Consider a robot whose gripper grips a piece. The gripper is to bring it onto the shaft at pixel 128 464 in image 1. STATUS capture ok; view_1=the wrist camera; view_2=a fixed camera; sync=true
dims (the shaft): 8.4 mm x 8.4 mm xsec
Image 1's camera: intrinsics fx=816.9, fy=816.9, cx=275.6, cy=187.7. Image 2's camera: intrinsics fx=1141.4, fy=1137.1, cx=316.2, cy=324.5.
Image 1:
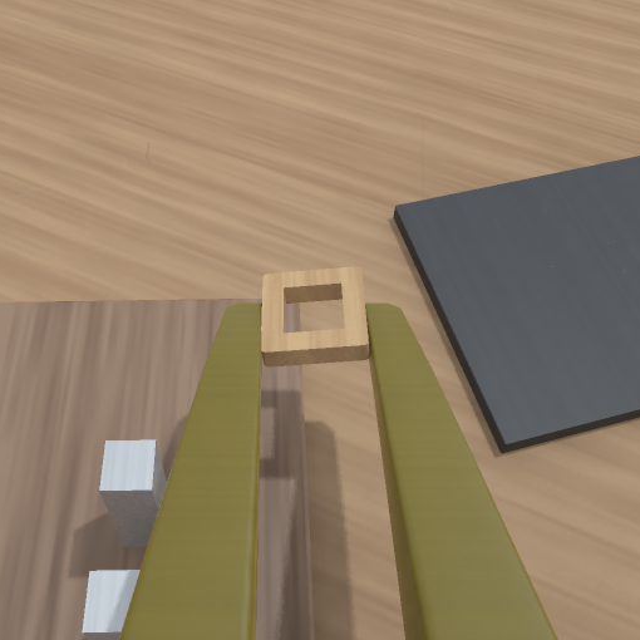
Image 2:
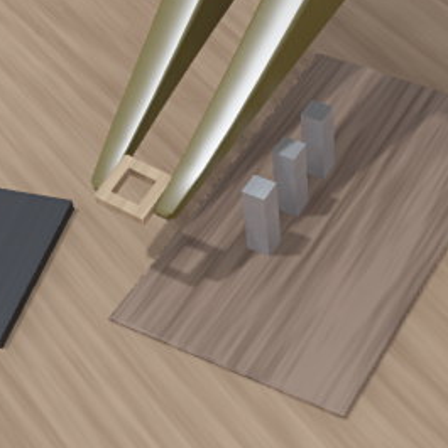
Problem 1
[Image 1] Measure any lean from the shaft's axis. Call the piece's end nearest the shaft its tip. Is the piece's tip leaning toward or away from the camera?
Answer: It's leaning toward the camera.
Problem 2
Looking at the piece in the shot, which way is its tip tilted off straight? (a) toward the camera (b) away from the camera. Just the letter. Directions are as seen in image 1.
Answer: a
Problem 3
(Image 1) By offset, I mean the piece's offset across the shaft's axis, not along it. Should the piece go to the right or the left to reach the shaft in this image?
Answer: The left
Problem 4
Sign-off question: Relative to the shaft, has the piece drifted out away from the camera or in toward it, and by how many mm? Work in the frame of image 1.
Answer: Out away from the camera, 20 mm
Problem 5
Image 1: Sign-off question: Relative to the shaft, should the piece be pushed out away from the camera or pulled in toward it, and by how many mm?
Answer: In toward the camera, 20 mm
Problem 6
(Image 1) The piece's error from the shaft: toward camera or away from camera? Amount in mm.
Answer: Away from camera, 20 mm.
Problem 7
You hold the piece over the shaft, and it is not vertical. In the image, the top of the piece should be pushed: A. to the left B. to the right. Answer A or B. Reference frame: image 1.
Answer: B
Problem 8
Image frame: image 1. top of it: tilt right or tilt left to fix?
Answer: right
